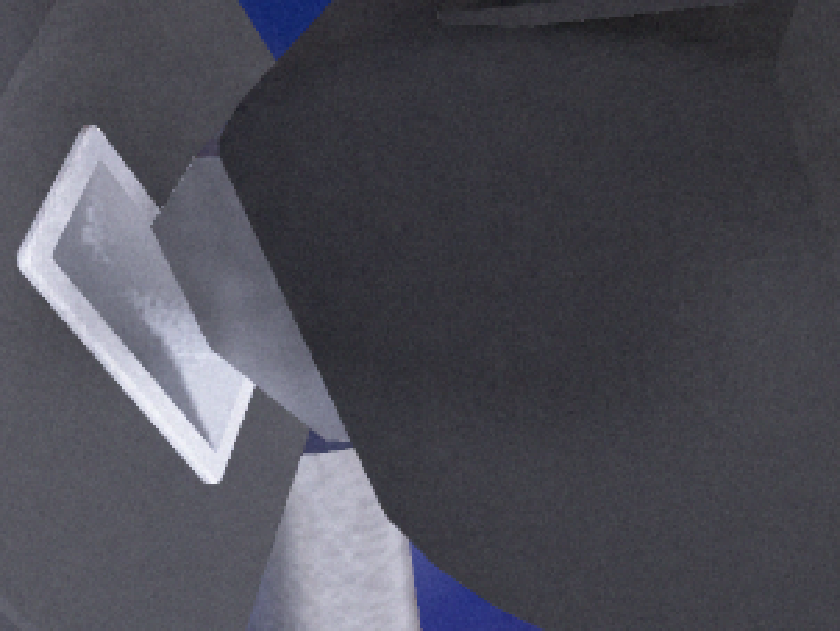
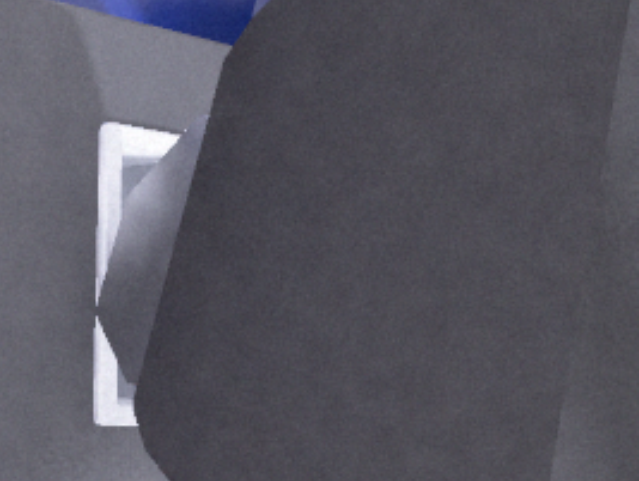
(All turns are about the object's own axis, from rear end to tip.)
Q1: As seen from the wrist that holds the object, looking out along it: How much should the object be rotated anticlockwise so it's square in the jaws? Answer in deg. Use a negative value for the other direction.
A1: 16
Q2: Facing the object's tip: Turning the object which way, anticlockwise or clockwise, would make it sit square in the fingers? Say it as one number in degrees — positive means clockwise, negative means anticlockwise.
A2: 16
